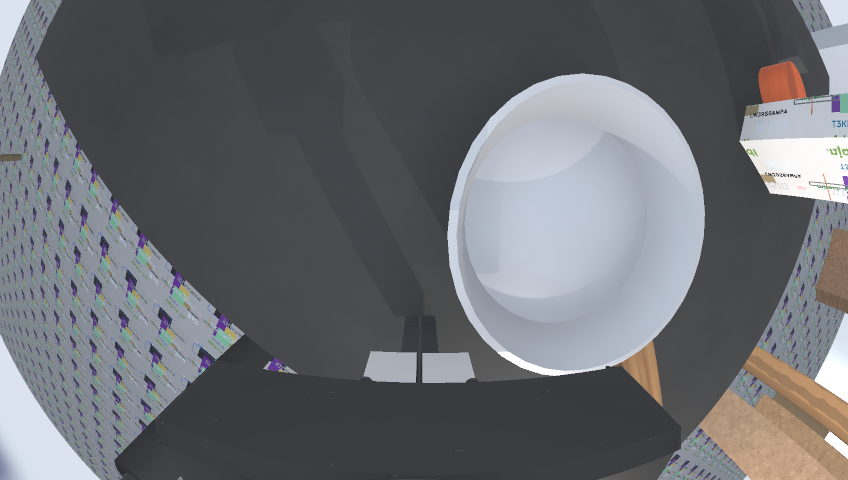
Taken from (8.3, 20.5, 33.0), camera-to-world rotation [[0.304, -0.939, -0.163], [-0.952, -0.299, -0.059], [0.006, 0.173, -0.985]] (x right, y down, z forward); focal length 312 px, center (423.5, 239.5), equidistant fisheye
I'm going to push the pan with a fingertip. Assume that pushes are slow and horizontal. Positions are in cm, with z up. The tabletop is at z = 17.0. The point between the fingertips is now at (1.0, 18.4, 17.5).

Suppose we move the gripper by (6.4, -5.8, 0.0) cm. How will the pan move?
It slides along with almost no turn.

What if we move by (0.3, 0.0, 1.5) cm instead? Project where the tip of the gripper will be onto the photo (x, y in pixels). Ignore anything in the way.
(421, 335)

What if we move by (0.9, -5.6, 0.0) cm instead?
(517, 337)
